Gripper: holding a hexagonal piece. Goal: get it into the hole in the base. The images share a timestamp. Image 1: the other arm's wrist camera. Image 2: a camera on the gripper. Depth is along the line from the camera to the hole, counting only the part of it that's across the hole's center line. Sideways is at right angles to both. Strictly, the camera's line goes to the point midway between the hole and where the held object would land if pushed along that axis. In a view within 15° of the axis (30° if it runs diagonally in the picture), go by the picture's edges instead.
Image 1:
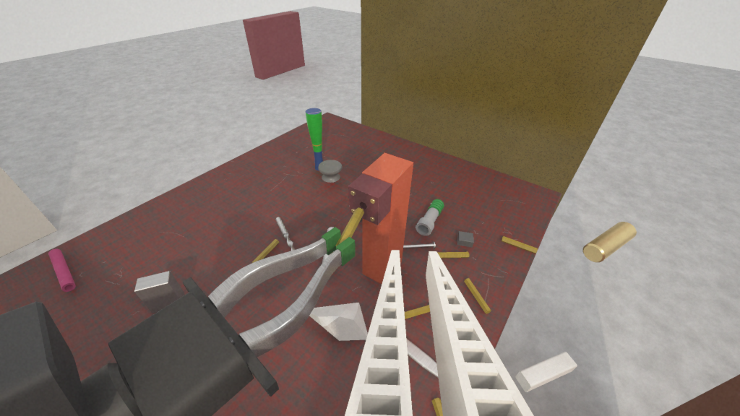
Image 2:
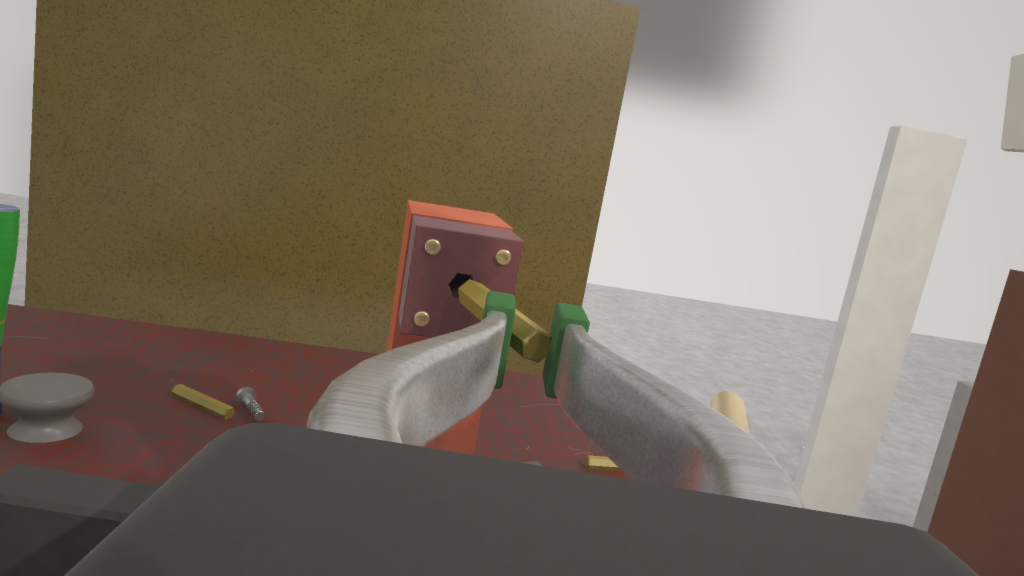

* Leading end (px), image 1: (360, 210)
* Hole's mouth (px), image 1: (363, 205)
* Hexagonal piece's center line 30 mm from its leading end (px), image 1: (347, 233)
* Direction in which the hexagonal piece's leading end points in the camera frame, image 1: [0.32, -0.63, 0.71]
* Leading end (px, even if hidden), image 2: (470, 292)
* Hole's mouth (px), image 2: (462, 286)
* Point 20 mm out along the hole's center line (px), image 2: (470, 302)
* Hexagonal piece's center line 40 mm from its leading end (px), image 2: (527, 338)
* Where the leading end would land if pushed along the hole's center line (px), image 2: (467, 287)
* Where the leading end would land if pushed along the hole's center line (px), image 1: (364, 206)
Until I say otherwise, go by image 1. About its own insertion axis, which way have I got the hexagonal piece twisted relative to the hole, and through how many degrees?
Clockwise, through 15 degrees.
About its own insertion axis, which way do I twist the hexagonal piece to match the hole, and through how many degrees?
Counterclockwise, through 15 degrees.
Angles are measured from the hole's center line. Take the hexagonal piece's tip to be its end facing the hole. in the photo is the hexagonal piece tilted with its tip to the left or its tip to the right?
left
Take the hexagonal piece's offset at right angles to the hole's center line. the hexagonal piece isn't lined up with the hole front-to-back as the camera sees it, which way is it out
forward, toward the camera
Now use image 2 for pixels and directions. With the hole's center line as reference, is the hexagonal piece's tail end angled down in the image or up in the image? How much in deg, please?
Down, 3°
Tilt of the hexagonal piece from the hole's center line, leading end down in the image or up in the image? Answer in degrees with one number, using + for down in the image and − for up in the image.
-3
